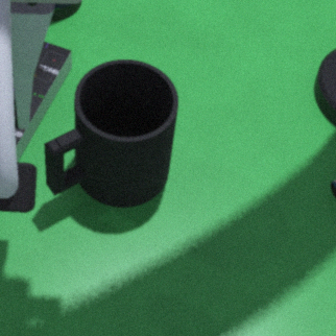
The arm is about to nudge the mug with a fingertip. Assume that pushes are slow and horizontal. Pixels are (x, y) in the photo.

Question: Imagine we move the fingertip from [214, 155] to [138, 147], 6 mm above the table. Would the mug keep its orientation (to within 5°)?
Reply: No.
